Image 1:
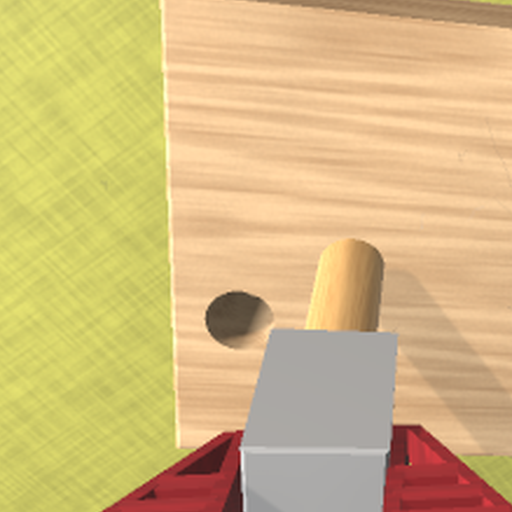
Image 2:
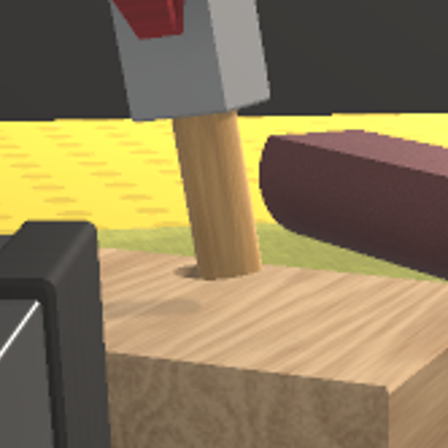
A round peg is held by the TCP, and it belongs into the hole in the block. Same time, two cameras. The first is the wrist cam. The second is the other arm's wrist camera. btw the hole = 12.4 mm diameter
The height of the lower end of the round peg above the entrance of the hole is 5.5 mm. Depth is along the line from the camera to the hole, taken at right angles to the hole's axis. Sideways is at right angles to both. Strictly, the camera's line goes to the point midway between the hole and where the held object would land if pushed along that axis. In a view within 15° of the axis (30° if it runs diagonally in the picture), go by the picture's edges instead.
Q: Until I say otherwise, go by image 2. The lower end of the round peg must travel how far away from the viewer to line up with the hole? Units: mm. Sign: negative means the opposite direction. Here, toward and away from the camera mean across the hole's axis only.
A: 25
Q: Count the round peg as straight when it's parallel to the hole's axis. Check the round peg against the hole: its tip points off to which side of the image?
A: Right
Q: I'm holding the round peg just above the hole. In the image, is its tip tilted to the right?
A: Yes
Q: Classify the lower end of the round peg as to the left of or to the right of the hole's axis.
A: Right
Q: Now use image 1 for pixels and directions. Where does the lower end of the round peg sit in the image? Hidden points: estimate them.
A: [351, 265]
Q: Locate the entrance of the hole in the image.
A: [239, 320]
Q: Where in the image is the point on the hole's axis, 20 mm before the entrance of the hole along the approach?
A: [213, 379]
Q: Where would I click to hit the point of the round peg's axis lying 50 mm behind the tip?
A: [317, 487]
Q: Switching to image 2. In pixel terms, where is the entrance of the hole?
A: [203, 271]
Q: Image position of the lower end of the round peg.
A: [231, 272]
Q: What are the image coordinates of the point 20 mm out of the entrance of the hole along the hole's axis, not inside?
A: [202, 169]
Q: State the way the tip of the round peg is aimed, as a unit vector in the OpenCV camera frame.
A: [0.14, 0.96, 0.26]
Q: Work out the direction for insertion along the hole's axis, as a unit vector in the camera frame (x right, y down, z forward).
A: [-0.03, 0.96, 0.29]
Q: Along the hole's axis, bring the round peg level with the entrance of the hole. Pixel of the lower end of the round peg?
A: [231, 302]
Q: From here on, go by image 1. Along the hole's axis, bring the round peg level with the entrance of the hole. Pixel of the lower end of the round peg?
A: [355, 252]
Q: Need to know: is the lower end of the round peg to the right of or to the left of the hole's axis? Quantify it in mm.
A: Right, 15 mm
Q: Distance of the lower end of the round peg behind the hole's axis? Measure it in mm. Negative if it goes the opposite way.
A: -21
